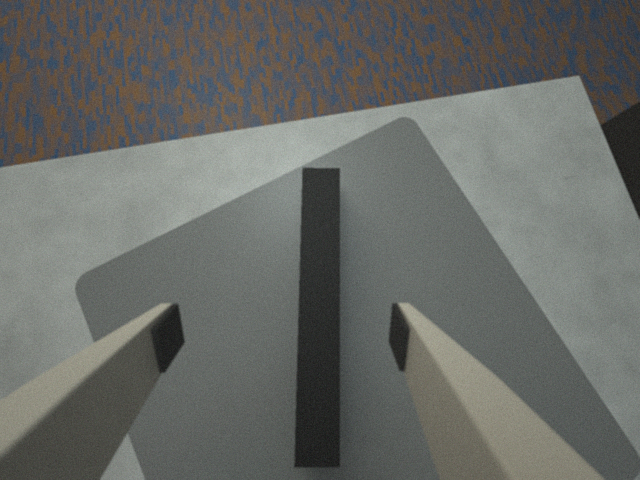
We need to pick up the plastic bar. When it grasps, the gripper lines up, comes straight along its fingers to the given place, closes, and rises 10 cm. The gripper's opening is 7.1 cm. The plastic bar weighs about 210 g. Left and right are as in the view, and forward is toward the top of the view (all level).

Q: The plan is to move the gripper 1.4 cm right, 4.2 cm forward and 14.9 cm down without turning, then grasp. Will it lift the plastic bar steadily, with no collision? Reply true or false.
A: true

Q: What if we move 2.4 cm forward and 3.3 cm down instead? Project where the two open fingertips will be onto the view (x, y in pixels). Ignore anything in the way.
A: [218, 264] and [370, 264]

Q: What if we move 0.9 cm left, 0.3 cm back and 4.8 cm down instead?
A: [207, 322] and [347, 321]

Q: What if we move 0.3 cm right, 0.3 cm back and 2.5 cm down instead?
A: [214, 326] and [381, 325]

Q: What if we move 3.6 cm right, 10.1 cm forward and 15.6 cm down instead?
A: [305, 197] and [380, 197]
